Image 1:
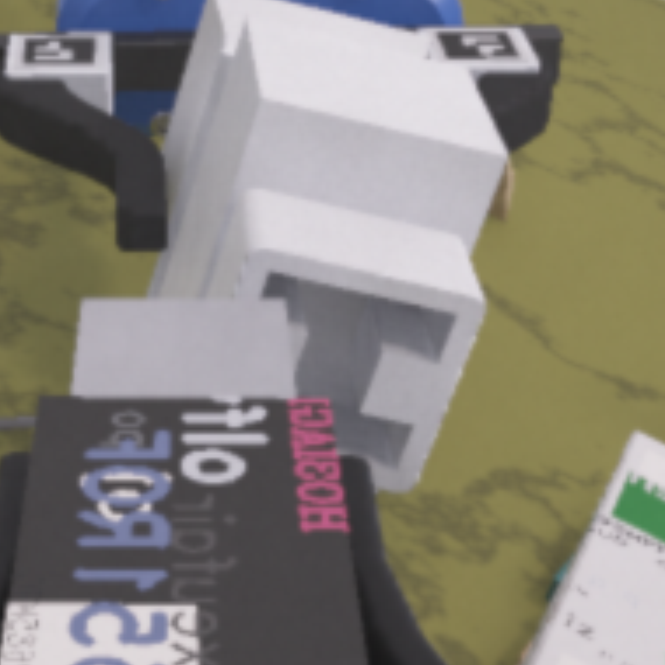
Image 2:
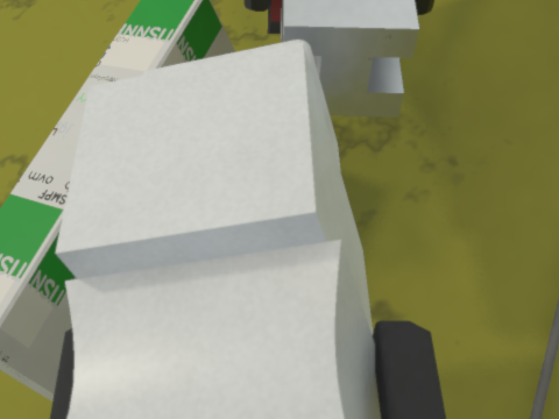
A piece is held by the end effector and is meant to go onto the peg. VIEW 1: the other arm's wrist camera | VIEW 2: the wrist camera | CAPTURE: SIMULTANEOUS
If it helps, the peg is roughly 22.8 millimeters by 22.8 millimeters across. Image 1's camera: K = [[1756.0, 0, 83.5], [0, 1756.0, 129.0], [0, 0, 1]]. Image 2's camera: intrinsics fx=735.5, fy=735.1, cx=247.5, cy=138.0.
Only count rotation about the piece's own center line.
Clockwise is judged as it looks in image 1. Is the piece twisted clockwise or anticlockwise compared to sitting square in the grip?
clockwise
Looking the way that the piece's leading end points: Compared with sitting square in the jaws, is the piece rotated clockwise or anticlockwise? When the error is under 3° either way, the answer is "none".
anticlockwise
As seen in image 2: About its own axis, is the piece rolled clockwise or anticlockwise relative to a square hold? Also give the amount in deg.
15.4° anticlockwise
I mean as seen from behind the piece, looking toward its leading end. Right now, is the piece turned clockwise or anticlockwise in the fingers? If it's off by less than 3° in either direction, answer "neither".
anticlockwise
